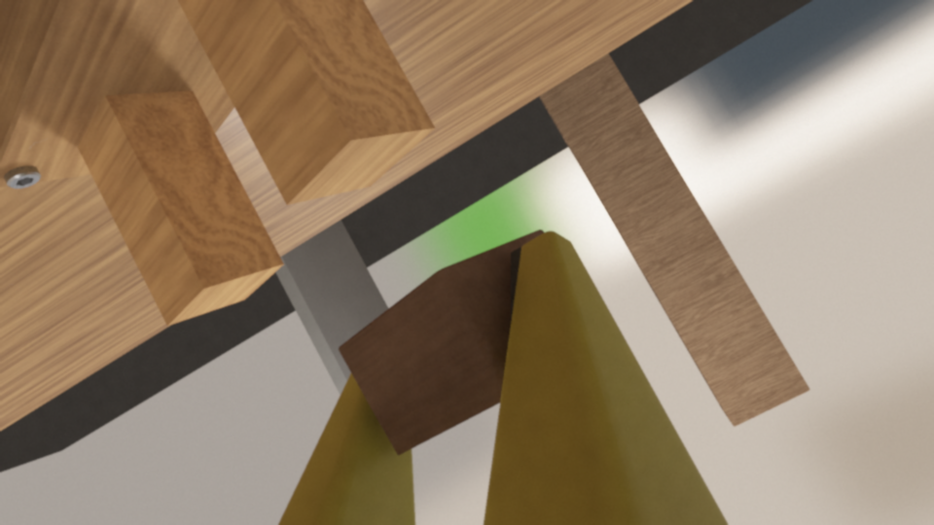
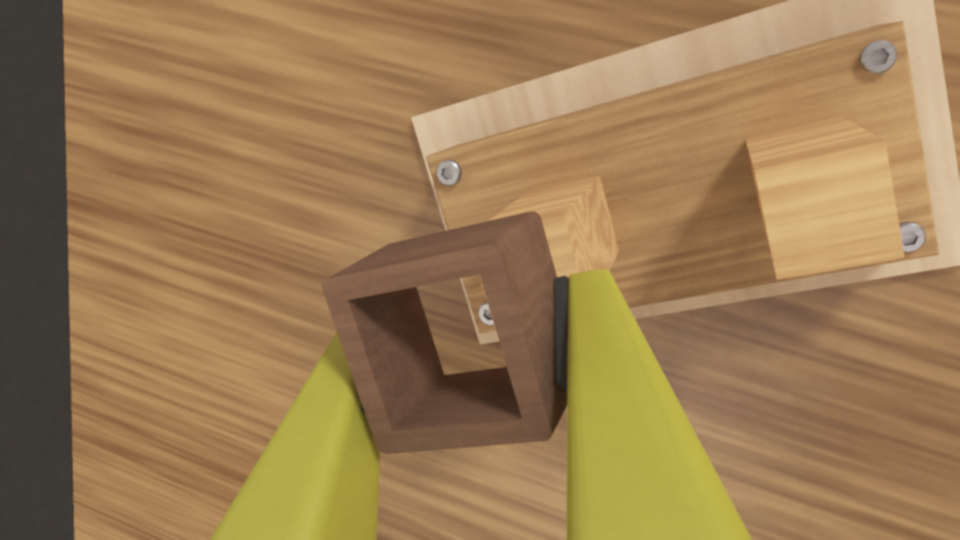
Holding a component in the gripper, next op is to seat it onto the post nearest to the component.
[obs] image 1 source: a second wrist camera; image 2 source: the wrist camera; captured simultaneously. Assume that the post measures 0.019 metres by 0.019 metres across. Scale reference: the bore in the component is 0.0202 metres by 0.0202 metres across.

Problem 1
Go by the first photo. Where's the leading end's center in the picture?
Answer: (441, 287)
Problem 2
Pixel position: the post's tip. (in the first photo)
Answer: (361, 166)
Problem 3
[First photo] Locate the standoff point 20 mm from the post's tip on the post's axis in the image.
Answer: (421, 274)
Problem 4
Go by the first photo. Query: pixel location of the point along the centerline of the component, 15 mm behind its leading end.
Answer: (490, 369)
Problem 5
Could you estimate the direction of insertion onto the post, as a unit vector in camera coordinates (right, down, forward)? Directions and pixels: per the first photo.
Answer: [-0.48, -0.87, 0.10]
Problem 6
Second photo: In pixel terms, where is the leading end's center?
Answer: (481, 309)
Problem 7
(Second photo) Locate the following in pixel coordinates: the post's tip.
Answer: (527, 273)
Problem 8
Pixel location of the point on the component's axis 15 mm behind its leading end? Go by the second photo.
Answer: (444, 346)
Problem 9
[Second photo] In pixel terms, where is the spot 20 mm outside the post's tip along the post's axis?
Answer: (496, 309)
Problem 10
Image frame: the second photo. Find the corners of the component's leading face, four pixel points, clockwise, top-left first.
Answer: (383, 244), (539, 208), (585, 377), (432, 396)
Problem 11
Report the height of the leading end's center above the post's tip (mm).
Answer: 23.3 mm
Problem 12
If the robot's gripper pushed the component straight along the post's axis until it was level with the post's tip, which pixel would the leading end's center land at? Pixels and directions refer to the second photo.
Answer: (519, 267)
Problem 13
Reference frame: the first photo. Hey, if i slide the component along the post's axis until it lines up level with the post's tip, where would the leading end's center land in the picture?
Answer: (372, 161)
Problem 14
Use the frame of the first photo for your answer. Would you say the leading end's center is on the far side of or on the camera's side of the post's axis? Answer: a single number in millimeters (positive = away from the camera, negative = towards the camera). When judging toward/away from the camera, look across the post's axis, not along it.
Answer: 0.3
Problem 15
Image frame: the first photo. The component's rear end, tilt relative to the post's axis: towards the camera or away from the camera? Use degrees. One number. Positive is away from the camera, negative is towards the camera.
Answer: -2
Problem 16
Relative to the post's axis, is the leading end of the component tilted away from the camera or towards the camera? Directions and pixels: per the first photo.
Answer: Away
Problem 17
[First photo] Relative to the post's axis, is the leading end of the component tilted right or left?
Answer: Left
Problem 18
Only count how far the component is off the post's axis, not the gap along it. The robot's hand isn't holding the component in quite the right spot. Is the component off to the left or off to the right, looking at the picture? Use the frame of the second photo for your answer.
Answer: It's off to the left.
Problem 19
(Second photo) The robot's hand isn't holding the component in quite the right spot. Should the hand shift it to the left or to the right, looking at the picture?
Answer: It should shift it to the right.
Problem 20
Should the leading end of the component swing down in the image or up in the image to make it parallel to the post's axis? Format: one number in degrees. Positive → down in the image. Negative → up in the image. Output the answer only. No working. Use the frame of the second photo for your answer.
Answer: 1
